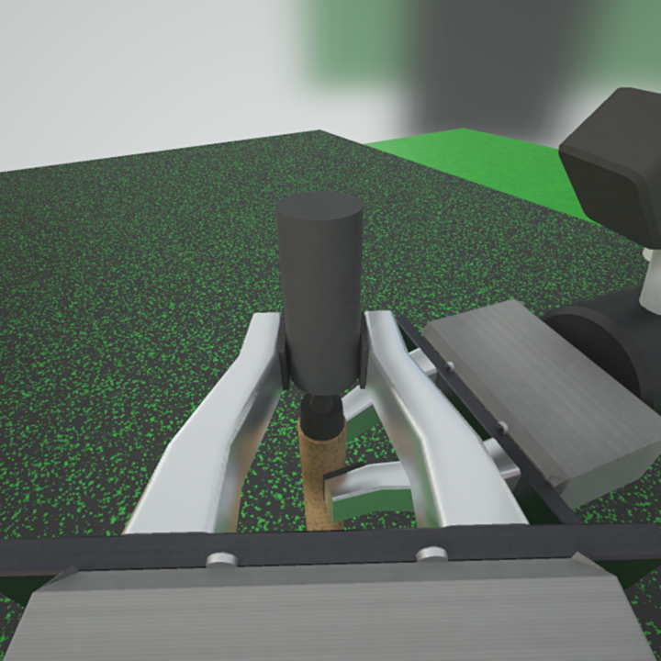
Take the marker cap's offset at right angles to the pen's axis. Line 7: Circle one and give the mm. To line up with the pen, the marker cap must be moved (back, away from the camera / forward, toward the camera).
Back, away from the camera, 1.3 mm
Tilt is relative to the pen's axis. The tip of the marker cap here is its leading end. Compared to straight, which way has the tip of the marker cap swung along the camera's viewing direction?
Toward the camera
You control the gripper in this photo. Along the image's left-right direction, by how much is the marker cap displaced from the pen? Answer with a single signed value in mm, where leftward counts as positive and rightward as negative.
-1.1 mm
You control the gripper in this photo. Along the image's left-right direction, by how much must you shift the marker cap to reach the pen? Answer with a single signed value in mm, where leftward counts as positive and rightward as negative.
+1.1 mm
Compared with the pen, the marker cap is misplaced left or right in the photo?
Right
